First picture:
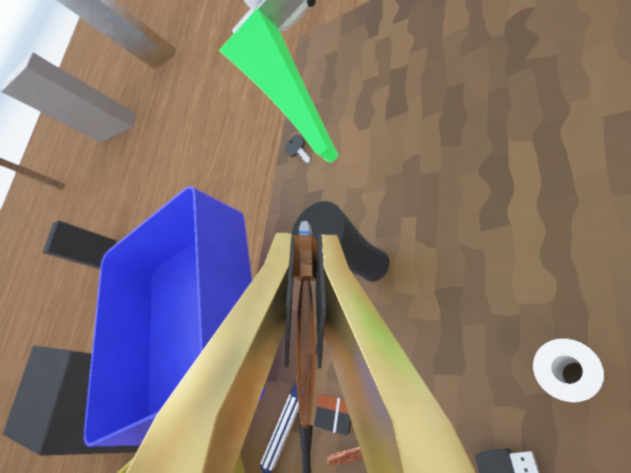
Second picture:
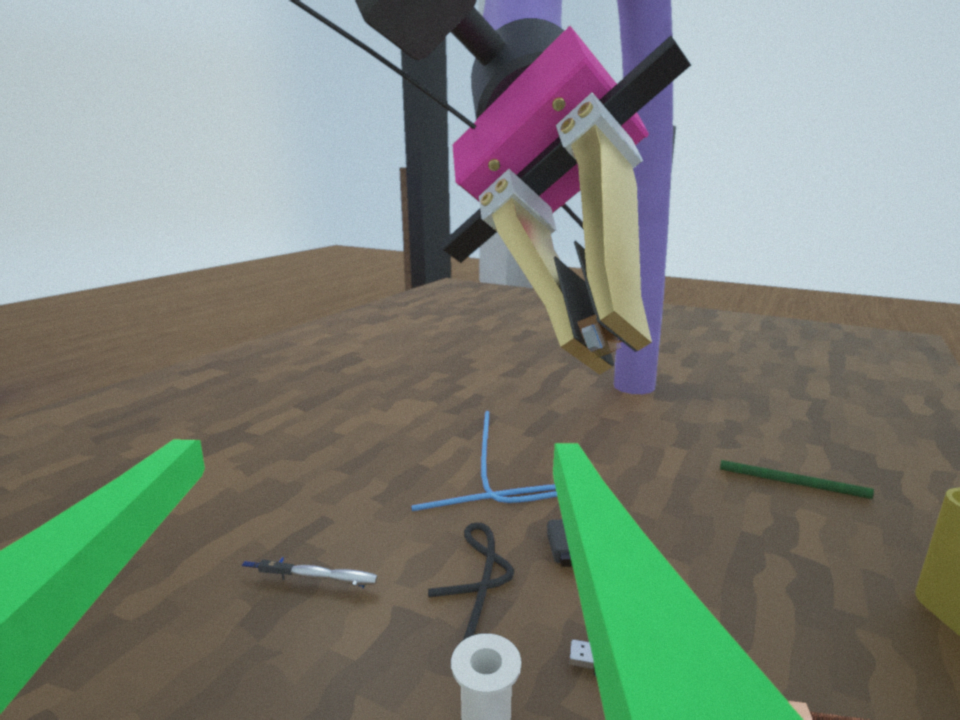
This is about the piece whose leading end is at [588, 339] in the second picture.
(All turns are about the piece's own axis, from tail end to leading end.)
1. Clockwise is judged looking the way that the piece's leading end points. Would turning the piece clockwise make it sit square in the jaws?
Yes
